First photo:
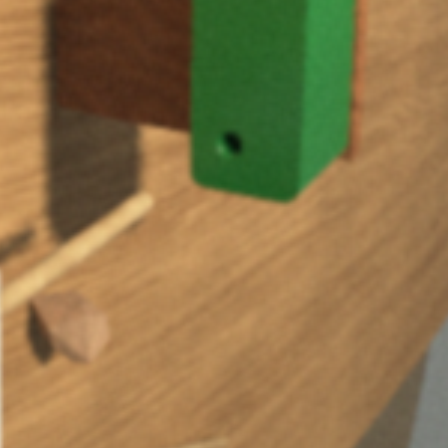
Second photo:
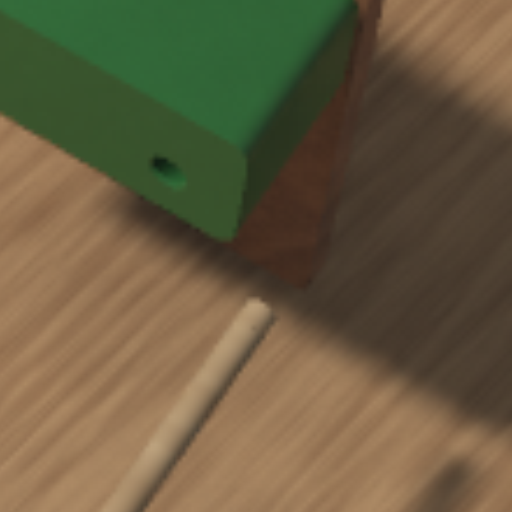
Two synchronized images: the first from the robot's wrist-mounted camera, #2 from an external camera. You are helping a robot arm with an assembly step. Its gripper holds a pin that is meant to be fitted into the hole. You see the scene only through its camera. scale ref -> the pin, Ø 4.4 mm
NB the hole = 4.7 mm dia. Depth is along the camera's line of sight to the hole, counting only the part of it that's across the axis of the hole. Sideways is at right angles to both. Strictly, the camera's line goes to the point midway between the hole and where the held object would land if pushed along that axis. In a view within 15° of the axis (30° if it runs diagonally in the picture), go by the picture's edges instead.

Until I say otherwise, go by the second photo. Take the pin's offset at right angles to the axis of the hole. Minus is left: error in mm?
19 mm

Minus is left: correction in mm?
-19 mm

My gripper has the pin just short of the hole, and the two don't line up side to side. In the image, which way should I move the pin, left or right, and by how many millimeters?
Left, 19 mm

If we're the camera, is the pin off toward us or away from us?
away from us
